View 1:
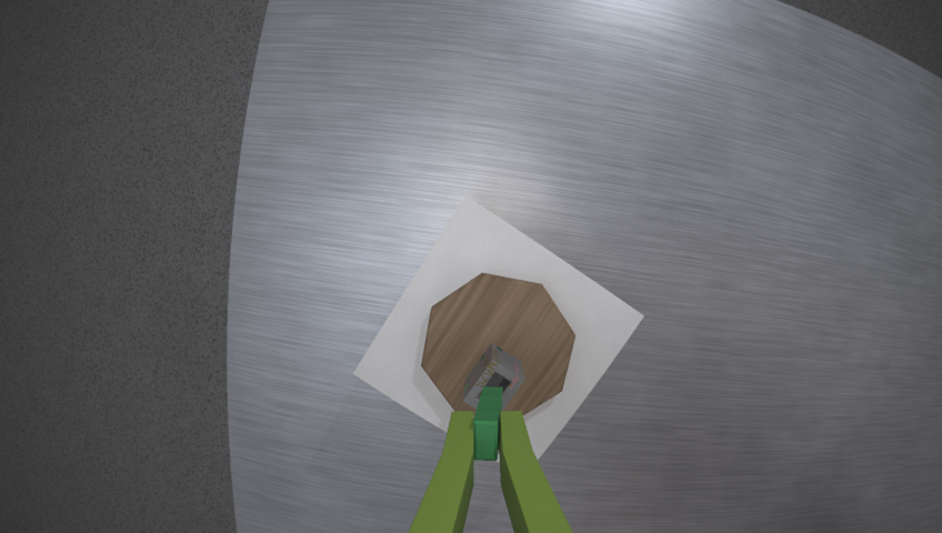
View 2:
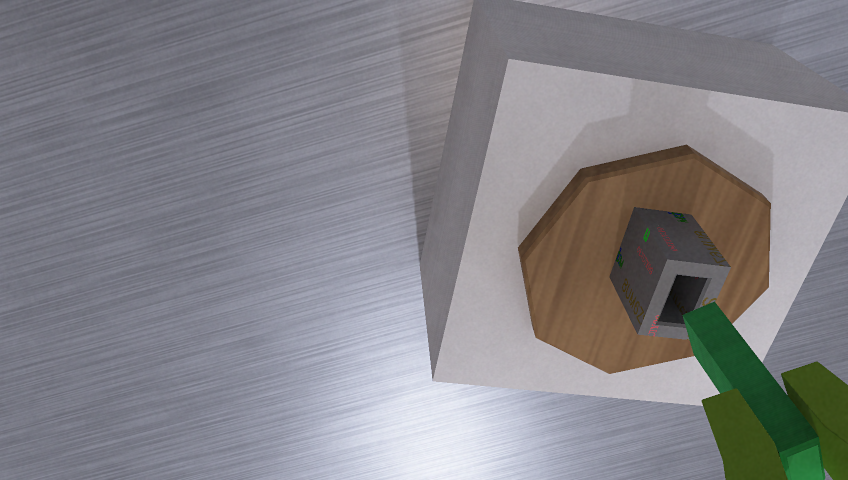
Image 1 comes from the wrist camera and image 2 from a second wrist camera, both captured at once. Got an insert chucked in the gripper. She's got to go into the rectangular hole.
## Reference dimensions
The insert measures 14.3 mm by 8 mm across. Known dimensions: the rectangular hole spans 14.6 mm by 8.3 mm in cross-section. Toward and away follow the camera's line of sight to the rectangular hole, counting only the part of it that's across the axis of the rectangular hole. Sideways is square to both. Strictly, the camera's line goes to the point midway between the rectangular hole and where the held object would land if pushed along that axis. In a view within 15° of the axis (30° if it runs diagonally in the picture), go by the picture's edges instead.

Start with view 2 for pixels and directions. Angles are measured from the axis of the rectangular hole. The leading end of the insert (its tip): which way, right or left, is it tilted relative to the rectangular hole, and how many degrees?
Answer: Left, 3.2°
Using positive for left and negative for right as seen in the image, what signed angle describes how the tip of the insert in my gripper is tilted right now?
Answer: 3.2°
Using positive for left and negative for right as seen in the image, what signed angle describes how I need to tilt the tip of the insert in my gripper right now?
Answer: -3.2°
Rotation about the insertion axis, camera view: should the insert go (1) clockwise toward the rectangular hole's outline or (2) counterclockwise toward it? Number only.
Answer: 1
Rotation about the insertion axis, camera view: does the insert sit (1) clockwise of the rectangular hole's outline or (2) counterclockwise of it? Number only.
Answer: 2
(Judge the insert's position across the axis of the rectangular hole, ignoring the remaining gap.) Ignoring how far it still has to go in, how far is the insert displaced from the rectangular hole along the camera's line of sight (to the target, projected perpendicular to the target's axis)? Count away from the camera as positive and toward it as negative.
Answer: -1 mm
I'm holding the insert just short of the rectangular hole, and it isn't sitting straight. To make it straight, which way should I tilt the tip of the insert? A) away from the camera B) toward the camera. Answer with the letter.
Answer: A
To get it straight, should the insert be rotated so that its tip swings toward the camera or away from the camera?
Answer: Away from the camera
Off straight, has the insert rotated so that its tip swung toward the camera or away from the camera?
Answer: Toward the camera
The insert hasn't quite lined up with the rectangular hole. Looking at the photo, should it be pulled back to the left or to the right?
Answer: It should be pulled back to the left.
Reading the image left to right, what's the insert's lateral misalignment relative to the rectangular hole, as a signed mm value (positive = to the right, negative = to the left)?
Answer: +1 mm
